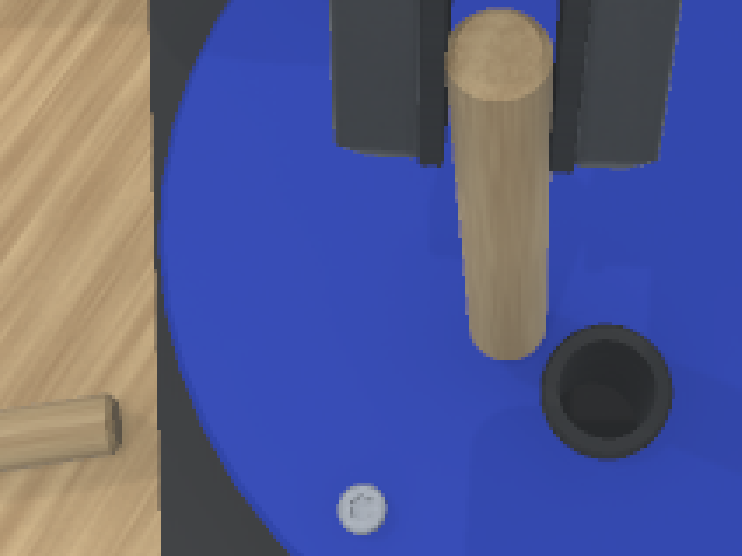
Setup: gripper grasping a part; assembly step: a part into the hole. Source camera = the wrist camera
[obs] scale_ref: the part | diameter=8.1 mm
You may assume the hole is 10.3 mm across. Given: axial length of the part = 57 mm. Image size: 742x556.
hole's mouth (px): [607, 388]
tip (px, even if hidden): [508, 326]
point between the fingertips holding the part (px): [498, 137]
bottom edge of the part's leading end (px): [507, 355]
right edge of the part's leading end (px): [538, 326]
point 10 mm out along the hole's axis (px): [615, 366]
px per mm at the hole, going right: 9.6
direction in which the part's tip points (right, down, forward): [-0.03, 0.52, 0.85]
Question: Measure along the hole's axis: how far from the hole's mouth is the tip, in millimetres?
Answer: Can't tell exactly when looking along the axis: probably 0 to 6 mm. A look from the side would help.
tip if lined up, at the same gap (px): [608, 387]
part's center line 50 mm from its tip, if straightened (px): [522, 163]
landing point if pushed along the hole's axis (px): [507, 328]
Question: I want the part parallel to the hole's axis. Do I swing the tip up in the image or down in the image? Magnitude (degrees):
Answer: up, 6.4 degrees
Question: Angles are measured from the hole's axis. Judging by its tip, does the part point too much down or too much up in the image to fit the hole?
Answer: down
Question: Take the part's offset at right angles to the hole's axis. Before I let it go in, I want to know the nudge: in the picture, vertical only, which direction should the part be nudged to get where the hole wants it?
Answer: Down
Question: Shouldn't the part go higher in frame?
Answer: No
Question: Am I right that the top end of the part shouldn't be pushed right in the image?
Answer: No
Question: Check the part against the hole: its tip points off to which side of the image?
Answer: Right
